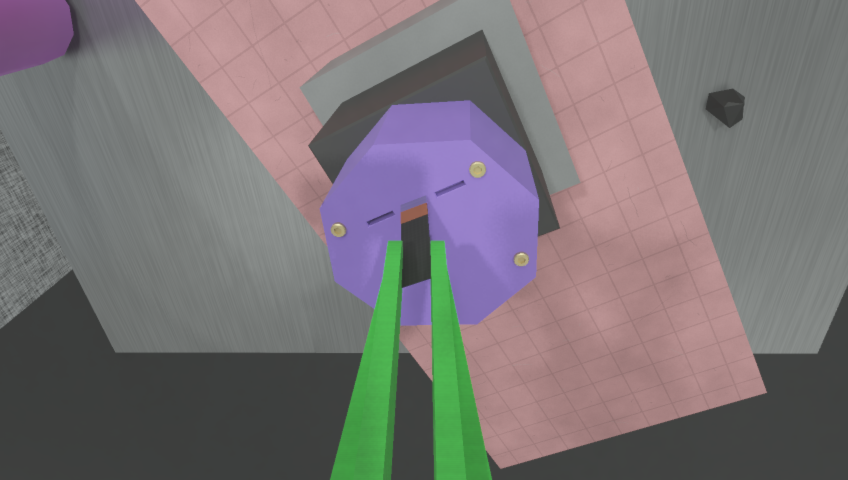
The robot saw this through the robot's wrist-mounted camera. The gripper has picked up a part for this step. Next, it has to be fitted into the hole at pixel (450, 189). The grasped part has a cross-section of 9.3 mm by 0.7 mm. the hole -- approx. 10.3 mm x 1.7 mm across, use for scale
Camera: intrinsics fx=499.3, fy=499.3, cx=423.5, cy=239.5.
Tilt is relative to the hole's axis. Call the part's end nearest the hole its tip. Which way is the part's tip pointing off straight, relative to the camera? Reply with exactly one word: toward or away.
toward
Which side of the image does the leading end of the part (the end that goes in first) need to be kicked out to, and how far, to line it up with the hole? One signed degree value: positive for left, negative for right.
-8°
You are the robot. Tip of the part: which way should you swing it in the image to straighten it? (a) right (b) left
a
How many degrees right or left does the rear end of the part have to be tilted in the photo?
8° left.
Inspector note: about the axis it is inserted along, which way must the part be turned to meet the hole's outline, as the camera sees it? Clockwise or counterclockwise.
counterclockwise
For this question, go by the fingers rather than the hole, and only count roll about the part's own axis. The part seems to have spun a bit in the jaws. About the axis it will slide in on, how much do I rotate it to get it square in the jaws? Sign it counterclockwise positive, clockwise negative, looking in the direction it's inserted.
-24°
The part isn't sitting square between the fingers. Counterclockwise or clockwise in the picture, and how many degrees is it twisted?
Counterclockwise, 24°
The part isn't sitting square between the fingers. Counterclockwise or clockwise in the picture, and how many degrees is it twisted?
Counterclockwise, 24°
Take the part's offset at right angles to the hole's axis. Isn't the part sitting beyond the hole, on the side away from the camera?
Yes
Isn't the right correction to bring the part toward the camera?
Yes
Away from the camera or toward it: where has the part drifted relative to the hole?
Away from it
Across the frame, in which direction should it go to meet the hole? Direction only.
right
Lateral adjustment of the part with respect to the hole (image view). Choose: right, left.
Right
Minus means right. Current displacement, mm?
11.3 mm
